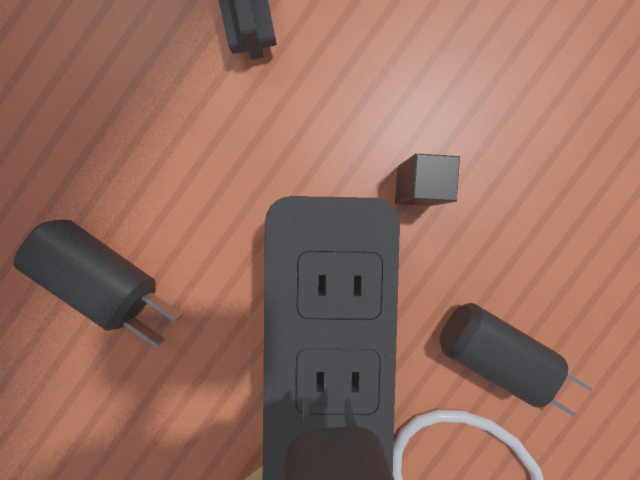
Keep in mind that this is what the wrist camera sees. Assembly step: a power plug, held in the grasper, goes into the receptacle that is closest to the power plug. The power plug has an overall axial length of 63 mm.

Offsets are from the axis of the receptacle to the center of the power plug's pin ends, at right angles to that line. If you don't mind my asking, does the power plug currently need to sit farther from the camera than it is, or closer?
farther
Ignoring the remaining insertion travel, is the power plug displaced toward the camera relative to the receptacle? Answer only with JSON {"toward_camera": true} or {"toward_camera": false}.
{"toward_camera": true}
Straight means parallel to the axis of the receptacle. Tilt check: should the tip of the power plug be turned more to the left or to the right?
right
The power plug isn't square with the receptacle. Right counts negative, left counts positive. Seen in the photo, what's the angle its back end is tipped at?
-3°
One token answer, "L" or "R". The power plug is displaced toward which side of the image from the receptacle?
L
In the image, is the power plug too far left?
Yes
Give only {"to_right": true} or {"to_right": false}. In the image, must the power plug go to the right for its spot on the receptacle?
{"to_right": true}
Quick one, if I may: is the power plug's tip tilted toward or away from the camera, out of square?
Toward
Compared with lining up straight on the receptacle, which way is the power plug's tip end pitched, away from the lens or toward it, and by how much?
Toward the lens, 7°
